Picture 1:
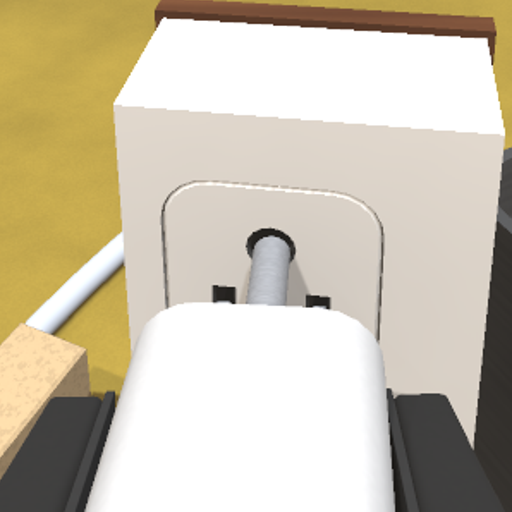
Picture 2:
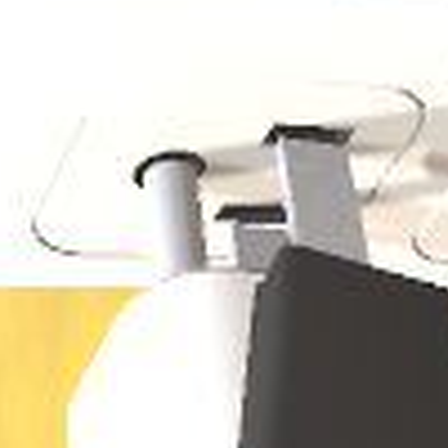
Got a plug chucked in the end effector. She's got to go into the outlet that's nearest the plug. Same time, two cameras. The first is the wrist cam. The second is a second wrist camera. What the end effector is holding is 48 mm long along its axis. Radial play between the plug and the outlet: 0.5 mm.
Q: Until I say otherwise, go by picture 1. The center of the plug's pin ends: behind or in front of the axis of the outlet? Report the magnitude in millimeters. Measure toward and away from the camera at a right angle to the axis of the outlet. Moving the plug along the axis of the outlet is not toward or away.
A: 0.2 mm in front
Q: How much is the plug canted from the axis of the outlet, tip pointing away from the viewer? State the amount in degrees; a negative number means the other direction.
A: +6
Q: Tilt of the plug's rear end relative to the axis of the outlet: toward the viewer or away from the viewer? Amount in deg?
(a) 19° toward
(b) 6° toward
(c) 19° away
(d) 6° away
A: b
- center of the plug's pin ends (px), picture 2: (231,181)
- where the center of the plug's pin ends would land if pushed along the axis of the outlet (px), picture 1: (272,283)
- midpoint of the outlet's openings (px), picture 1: (270,284)
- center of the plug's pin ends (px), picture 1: (271,289)
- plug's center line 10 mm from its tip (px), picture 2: (244,272)
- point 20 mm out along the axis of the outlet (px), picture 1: (244,420)
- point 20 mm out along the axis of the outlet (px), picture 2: (272,374)
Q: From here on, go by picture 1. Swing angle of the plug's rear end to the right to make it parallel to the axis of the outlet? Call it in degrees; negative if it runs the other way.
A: -3
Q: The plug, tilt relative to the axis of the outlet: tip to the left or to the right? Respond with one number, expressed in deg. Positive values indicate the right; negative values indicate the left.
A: -3
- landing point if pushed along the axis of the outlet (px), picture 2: (229,172)
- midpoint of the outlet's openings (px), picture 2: (230,174)
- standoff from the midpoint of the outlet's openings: 0.9 mm
